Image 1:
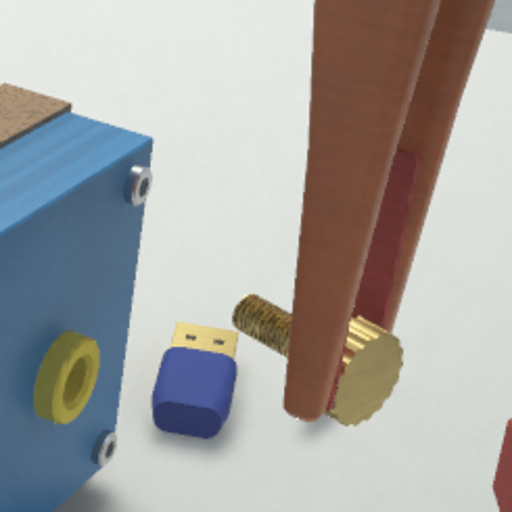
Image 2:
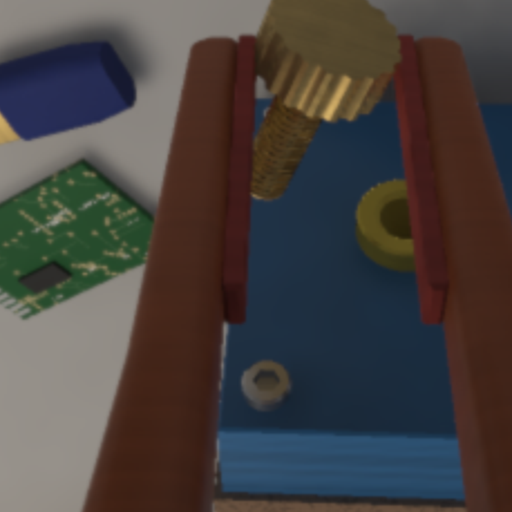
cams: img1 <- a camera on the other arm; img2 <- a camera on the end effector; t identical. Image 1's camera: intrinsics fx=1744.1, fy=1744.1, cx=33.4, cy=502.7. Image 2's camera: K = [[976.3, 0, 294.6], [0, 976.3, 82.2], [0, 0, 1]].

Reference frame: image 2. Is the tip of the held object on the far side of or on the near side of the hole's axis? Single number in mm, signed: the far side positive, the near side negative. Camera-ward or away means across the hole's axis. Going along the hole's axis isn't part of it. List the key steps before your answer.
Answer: Image 2: tip at (262, 181), hole at (407, 214)
Image 1: tip at (245, 311), hole at (78, 382)
Let g be the gap along the axis, d the offset away from image 2's camera, and s the offset to the right in image 2
s ≈ -18.2 mm
In image 2 it looks 1.7 mm out along the axis: 0.66 g + 0.75 d + 0.08 s = 1.7
In image 1 it looks -18.5 mm across the axis (down is positive): 0.86 d + 0.51 s = -18.5
Solving: g = 17.0 mm, d = -10.7 mm
Answer: -10.7

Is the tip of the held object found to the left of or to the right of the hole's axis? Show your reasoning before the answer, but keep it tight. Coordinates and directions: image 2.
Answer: Tip at (262, 181), hole at (407, 214)
Gap along the axis ≈ 16.9 mm
Pushed straight in, it lands at (265, 271)
Its miss has a component of 138.9 px left
Scale that way ≈ 7.62 px/mm
Offset = 138.9 / 7.62 = 18.2 mm
Answer: left

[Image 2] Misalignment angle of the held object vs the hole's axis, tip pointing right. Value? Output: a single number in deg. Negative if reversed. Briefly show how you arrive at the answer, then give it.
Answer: Tip at (262, 181)
20 mm back along its center line: (322, 59)
If it were straight, that would be at (258, 48)
The difference has a component of 63.9 px right
At about 9.7 px/mm, that's 63.9 / 9.7 = 6.6 mm
Its tail end leans asin(6.6 / 20) = 19° that way, so its tip points left
Answer: -19
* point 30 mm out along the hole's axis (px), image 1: (261, 451)
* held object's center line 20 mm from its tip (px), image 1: (345, 367)
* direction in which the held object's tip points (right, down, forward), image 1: [-0.64, -0.47, 0.62]
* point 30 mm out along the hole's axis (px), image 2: (427, 41)
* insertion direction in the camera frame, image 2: [0.00, 0.75, 0.66]
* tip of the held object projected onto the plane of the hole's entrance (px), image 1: (145, 277)

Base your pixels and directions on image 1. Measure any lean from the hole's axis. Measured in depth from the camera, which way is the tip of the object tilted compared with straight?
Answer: Away from the camera

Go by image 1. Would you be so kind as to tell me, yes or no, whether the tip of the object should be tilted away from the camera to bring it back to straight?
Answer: No
